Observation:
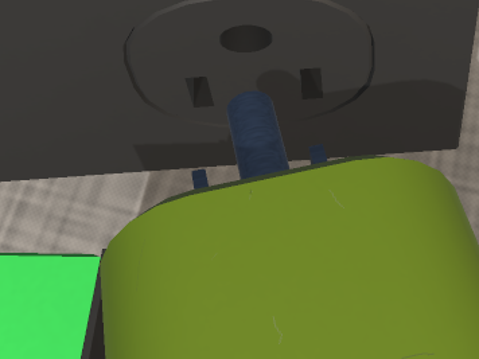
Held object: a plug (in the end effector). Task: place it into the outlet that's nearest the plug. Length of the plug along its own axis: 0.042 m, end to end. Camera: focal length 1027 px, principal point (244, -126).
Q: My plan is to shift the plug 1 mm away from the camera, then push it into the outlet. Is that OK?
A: No. That move goes the wrong way. Tilt the plug's back end 8° left and 16° away from the camera, pivoting on its tip. Shift the plug 1 mm toward the camera. Then guide it straight in.
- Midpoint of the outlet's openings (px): (251, 66)
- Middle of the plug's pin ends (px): (254, 142)
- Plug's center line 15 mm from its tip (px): (283, 265)
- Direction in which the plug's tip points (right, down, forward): [-0.17, -0.55, 0.82]
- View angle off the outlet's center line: 61°
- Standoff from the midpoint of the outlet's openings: 9 mm
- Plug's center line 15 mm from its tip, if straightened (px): (260, 289)
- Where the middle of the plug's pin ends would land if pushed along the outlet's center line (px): (251, 69)
